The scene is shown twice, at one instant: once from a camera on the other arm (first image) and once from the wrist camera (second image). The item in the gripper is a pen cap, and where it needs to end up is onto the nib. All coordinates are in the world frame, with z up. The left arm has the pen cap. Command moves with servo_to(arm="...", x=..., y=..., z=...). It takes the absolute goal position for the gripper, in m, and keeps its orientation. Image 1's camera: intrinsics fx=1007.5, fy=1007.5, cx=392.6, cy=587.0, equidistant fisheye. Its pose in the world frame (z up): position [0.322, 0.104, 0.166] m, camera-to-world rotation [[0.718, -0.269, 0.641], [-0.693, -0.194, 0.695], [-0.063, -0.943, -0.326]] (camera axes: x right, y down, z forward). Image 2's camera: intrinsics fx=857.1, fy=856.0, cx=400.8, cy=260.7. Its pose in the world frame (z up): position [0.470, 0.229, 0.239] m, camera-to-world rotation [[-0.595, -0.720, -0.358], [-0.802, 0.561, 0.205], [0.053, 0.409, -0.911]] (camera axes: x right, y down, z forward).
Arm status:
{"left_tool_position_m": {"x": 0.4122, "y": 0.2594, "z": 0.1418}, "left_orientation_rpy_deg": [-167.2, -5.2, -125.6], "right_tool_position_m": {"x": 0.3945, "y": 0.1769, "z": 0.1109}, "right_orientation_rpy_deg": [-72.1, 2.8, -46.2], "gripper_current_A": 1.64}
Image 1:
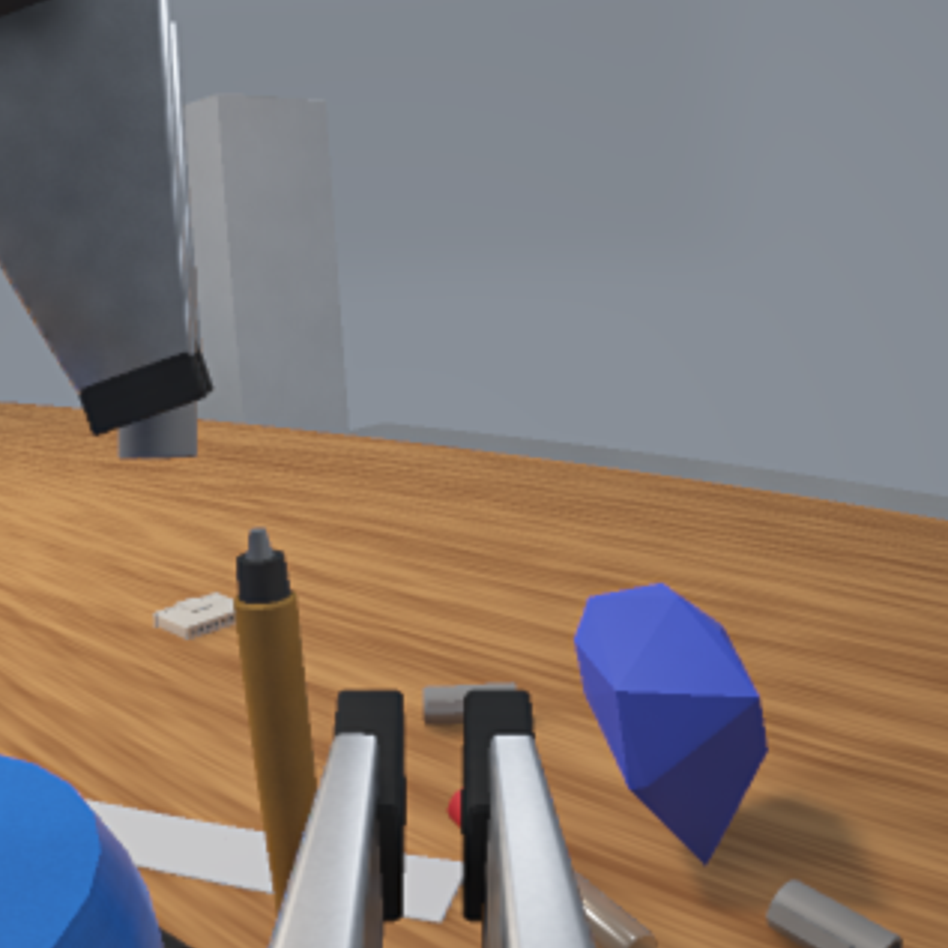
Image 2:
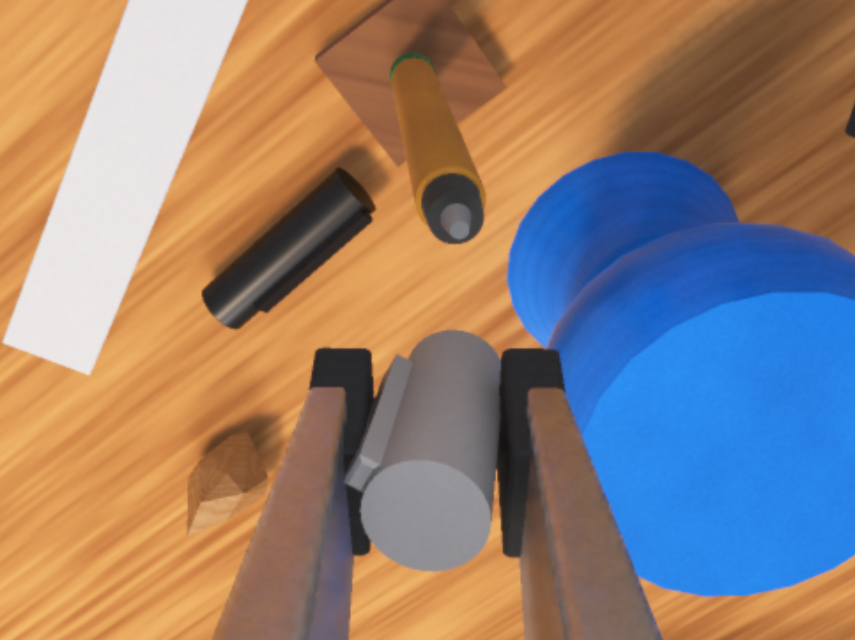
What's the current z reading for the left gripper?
0.1418
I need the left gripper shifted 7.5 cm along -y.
servo_to(arm="left", x=0.4122, y=0.1844, z=0.1418)
